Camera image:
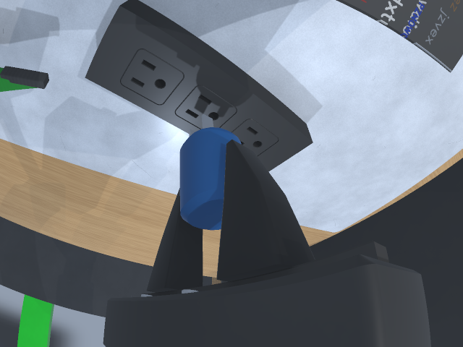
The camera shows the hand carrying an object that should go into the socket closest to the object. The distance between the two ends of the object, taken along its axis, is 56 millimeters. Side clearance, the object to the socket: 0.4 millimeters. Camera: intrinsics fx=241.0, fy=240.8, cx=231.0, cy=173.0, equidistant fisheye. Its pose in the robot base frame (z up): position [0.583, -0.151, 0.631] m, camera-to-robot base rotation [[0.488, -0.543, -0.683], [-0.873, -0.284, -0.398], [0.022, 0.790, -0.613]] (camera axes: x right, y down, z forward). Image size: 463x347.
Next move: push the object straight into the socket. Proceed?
No. Swing the object's tail end 7° left, pivoting on its tip. Move the object 2.1 mm left and 5.6 mm to the near side. Then push it straight in.
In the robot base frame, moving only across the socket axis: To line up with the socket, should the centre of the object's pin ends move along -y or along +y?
+y
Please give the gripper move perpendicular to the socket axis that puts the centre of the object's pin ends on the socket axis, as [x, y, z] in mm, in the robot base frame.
[4.4, 4.0, 0.0]
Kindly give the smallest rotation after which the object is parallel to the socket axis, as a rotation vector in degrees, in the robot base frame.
[-6, -4, 0]
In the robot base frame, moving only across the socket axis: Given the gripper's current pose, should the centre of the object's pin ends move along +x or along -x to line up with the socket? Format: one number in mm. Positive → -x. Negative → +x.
-4.4
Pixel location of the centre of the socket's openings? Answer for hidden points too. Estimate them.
(205, 111)
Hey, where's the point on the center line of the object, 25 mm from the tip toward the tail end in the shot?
(211, 160)
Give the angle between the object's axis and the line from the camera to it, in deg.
41
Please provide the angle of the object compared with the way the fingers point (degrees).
9
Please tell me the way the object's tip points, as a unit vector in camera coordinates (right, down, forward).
[-0.14, -0.78, 0.61]
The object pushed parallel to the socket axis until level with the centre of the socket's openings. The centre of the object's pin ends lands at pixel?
(208, 119)
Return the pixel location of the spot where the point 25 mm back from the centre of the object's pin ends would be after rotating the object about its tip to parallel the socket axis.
(205, 161)
